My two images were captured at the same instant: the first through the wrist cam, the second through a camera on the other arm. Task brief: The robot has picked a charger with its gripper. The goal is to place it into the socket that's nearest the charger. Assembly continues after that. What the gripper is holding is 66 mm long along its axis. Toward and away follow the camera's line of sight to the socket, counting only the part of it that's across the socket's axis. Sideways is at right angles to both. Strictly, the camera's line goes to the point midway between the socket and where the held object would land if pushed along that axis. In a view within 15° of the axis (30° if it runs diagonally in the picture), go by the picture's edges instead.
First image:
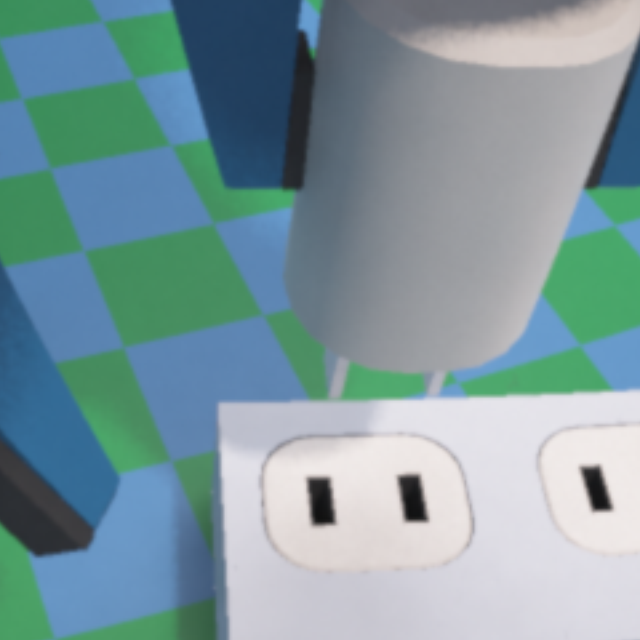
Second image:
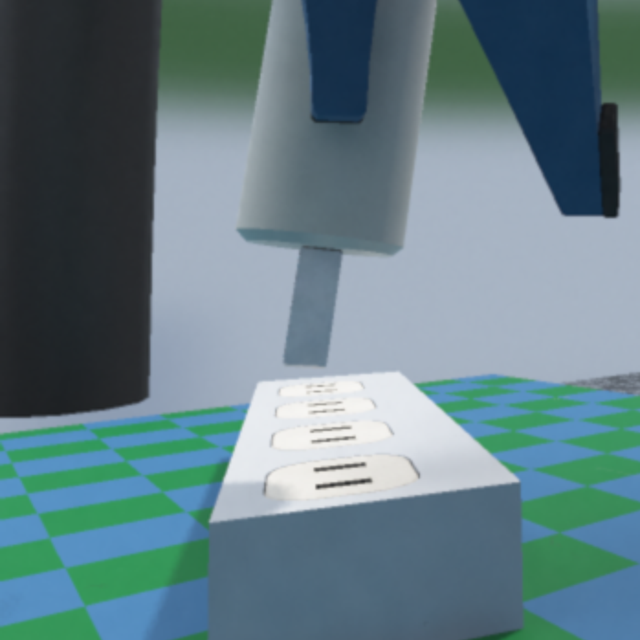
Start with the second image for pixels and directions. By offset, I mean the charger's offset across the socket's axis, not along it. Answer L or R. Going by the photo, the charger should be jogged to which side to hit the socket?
R
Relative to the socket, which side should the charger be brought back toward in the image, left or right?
Right
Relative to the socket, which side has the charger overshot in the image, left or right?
Left
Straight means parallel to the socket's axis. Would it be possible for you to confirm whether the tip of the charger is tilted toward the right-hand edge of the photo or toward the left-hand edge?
It is tilted toward the left-hand edge.
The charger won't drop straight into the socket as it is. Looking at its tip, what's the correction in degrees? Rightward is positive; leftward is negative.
+8°
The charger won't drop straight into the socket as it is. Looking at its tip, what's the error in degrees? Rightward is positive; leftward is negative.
-8°
